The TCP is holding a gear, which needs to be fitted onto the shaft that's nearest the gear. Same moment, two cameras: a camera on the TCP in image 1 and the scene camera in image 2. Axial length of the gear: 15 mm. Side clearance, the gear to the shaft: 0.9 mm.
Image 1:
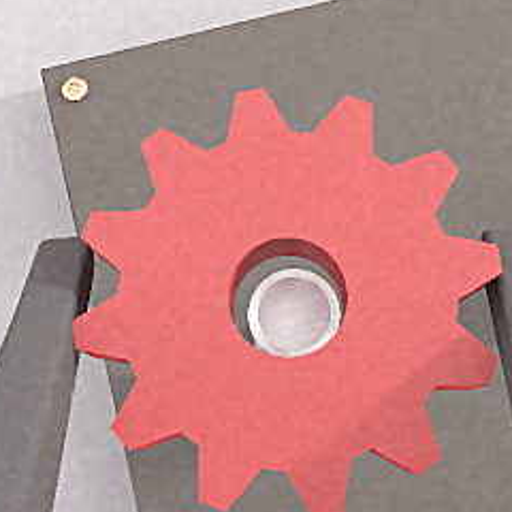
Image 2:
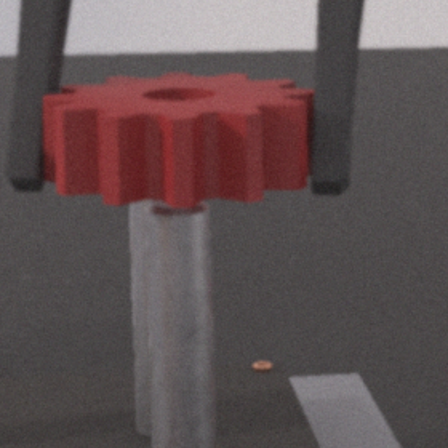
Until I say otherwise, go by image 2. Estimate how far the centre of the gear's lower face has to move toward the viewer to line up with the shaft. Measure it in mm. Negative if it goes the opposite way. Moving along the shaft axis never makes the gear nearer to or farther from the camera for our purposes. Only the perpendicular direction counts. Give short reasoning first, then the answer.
Bottom at (180, 176), shaft at (176, 201)
Gap along the axis ≈ 4.7 mm
Pushed straight on, it lands at (181, 201)
Its miss has a component of 0.2 px toward the viewer
Scale that way ≈ 1.24 px/mm
Offset = 0.2 / 1.24 = 0.2 mm
So: -0.2
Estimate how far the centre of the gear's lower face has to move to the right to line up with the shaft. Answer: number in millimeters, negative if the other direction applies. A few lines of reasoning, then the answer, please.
Bottom at (180, 176), shaft at (176, 201)
Gap along the axis ≈ 4.7 mm
Pushed straight on, it lands at (181, 201)
Its miss has a component of 4.7 px to the right
Scale that way ≈ 5.48 px/mm
Offset = 4.7 / 5.48 = 0.9 mm
So: -0.9
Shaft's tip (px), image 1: (294, 313)
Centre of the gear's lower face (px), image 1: (287, 309)
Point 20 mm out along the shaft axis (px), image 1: (296, 296)
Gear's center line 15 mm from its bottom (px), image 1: (287, 296)
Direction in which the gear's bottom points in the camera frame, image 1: [0.01, 0.20, 0.98]
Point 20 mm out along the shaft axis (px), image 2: (173, 93)
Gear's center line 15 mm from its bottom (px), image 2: (179, 95)
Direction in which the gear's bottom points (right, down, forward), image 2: [0.02, 1.00, 0.08]
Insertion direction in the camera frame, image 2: [0.03, 1.00, 0.08]
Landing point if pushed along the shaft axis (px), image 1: (287, 313)
